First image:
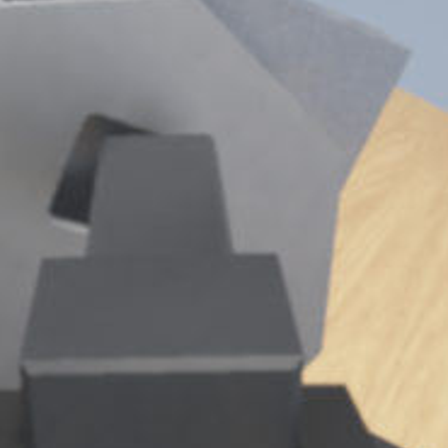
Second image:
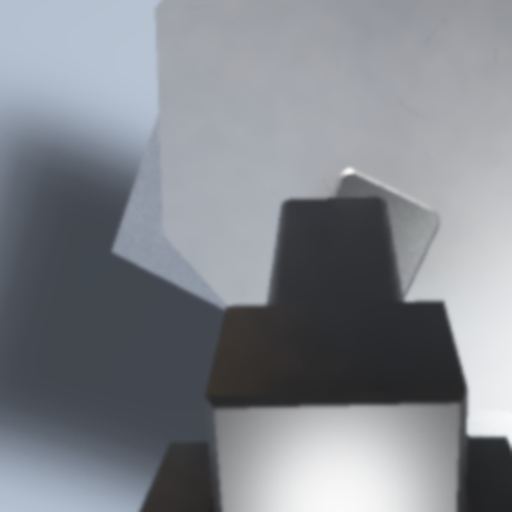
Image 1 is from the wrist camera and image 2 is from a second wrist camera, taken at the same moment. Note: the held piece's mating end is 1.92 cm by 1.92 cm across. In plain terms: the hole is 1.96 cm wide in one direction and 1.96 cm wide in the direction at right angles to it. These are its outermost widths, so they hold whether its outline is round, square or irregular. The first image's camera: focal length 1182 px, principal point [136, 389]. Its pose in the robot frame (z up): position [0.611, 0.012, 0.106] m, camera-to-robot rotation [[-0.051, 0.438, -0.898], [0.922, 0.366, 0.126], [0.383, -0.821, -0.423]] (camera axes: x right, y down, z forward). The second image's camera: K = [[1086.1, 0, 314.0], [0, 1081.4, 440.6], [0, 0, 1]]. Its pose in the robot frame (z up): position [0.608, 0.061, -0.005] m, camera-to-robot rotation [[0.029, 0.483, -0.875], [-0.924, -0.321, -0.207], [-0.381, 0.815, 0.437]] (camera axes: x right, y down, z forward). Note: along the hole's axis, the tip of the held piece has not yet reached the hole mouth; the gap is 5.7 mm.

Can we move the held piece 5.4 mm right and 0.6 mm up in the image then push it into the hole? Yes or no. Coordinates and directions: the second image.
No. Tilt the held piece's rear end 15° left and 6° up in the image, pivoting on its tip. Turn it 24° clockwise, as seen from its rear end. Then make that move, and guide it straight in.
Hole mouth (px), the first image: [119, 183]
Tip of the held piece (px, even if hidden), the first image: [158, 190]
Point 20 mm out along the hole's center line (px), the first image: [149, 233]
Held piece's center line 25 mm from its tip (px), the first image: [159, 242]
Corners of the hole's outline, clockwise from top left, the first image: [88, 113], [191, 147], [147, 247], [46, 218]
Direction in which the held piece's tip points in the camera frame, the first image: [0.01, -0.46, 0.89]
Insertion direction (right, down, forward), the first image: [-0.25, -0.53, 0.81]
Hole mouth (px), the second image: [370, 240]
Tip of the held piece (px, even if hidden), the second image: [334, 248]
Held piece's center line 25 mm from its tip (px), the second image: [335, 294]
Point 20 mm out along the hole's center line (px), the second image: [343, 262]
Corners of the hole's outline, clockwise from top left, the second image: [344, 169], [440, 216], [396, 310], [304, 263]
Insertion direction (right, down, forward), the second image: [0.28, -0.35, 0.90]
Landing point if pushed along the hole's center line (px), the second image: [342, 242]
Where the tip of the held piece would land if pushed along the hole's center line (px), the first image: [149, 176]
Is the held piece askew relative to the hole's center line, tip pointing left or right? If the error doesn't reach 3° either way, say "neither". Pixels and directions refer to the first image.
Right
